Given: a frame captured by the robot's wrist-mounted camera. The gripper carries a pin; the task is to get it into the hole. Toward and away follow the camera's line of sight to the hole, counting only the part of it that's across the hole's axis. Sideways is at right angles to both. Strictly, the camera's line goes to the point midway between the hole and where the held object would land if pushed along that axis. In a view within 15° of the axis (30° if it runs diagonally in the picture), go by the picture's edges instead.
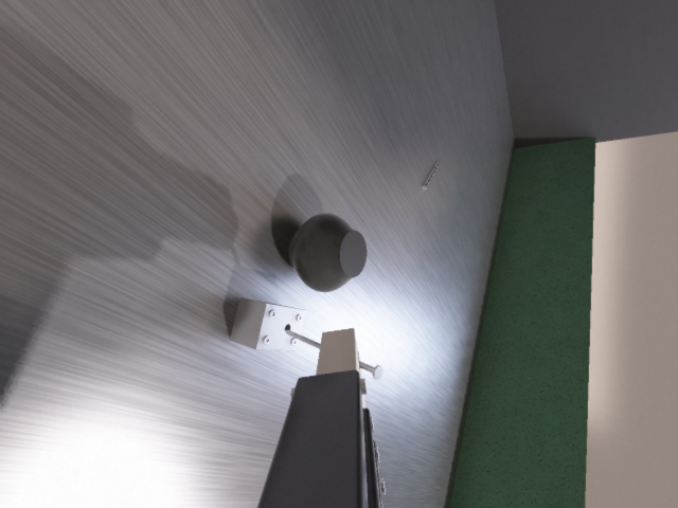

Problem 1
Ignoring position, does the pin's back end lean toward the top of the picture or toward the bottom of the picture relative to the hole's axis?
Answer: Down
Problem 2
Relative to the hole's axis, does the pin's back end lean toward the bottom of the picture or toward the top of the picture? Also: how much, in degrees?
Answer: Down, 5.3°
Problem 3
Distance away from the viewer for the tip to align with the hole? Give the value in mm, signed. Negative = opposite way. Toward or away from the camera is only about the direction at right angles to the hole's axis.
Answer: 8.2
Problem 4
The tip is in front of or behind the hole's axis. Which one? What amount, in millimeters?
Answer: In front, 8.2 mm
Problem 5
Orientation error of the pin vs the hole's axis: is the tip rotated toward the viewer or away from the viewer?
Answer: Away
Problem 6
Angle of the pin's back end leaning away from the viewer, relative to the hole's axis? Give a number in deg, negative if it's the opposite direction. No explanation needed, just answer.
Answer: -5.6
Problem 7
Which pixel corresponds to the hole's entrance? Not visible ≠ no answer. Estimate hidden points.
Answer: (287, 328)
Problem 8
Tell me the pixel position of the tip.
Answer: (284, 330)
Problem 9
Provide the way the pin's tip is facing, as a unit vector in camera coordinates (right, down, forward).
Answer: [-0.71, -0.09, 0.70]
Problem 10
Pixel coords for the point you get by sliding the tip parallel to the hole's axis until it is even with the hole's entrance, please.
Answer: (277, 328)
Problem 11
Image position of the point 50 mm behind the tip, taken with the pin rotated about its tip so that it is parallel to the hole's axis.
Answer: (357, 350)
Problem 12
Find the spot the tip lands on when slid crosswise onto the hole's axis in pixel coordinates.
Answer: (295, 330)
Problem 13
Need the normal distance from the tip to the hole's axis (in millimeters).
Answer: 8.4 mm
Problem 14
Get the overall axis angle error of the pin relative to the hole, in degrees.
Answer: 7.7°
